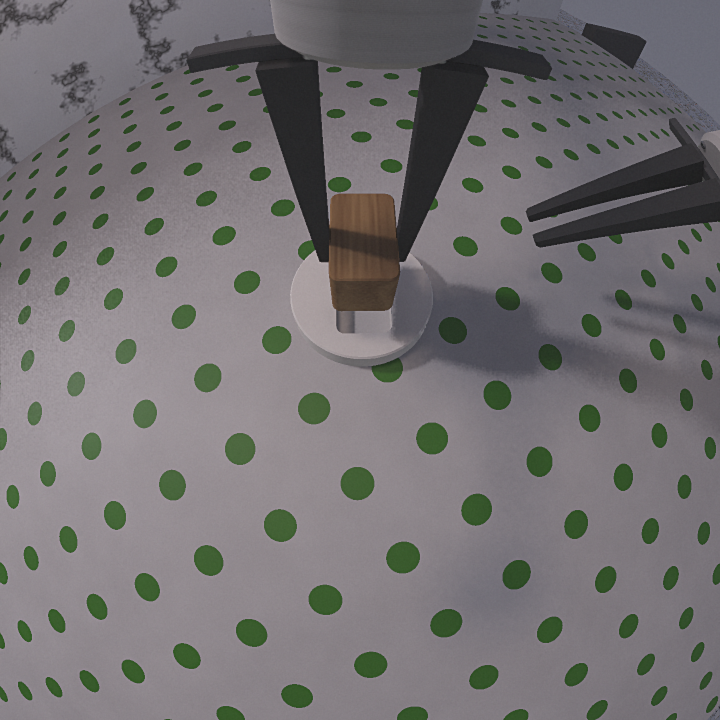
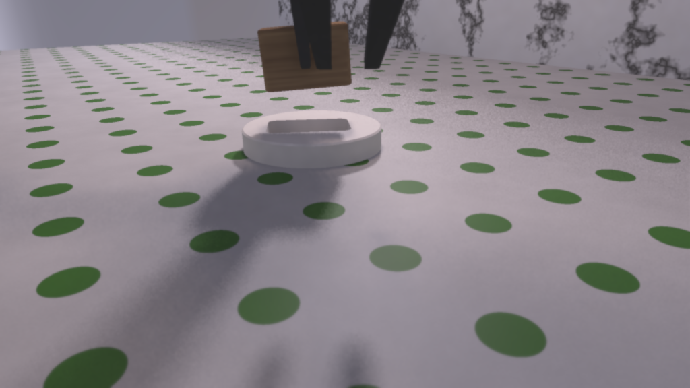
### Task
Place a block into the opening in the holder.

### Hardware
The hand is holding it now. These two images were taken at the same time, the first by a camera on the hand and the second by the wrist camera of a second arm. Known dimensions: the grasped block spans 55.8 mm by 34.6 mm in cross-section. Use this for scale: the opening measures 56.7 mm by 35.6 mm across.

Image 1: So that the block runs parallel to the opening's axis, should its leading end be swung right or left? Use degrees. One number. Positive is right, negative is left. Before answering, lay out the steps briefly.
Leading end at (361, 269)
30 mm back along its center line: (363, 240)
If it were straight, that would be at (362, 237)
The difference has a component of 0.4 px right
At about 1.9 px/mm, that's 0.4 / 1.9 = 0.2 mm
Its rear end leans asin(0.2 / 30) = 0° that way
Final answer: 0
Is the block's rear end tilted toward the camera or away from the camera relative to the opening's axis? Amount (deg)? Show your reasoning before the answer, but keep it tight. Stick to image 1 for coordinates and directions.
If it were straight, the block would be seen about 34° from end-on
It's seen about 30° from end-on
Its rear end leans 34 - 30 = 4° toward the camera, so its leading end points away from the camera
Final answer: toward, 4°
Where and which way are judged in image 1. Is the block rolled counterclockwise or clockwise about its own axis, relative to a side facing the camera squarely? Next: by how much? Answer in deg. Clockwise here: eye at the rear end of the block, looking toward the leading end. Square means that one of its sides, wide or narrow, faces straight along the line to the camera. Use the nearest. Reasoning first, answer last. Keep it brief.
Across its leading end, its midline runs from (334, 269) to (389, 269)
Square to the camera, that would run from (334, 267) to (389, 270)
So it's rolled about 4° counterclockwise
Final answer: counterclockwise, 4°
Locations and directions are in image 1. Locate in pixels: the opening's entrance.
(362, 293)
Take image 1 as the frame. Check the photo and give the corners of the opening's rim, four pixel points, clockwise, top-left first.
(335, 259), (386, 258), (392, 332), (336, 334)
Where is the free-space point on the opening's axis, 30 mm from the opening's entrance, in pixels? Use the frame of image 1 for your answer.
(363, 268)
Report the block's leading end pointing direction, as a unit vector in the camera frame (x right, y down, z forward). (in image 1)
[-0.02, 0.28, 0.96]
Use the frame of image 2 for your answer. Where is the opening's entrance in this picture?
(308, 125)
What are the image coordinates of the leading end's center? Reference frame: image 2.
(308, 84)
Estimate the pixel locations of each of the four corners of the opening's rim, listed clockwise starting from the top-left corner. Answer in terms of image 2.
(268, 120), (346, 118), (352, 130), (265, 133)
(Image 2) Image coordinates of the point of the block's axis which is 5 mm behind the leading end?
(308, 77)
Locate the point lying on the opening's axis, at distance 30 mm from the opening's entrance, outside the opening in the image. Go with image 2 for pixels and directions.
(306, 81)
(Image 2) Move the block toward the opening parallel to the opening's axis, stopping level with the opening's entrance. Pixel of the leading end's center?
(310, 124)
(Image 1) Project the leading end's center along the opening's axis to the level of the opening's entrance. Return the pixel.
(360, 292)
